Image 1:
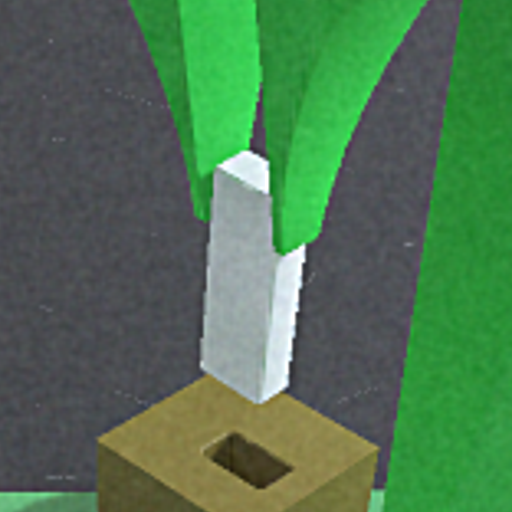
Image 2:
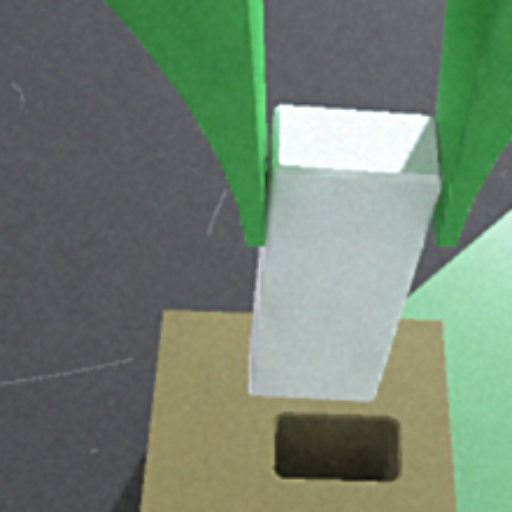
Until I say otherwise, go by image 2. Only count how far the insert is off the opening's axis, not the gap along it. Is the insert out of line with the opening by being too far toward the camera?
No

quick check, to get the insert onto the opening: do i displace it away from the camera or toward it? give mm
toward the camera, 1.9 mm

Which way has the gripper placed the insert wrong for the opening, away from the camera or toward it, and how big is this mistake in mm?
Away from the camera, 1.9 mm.

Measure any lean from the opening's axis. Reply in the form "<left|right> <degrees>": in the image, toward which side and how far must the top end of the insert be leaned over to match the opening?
left 3

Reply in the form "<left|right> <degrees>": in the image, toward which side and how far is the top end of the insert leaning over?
right 3

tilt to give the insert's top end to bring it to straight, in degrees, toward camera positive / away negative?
-2°

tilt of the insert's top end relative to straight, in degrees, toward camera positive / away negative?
+2°

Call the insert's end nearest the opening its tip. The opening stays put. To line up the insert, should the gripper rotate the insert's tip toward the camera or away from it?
Rotate the tip 2° toward the camera.

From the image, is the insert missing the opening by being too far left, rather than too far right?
Yes

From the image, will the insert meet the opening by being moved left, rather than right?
No
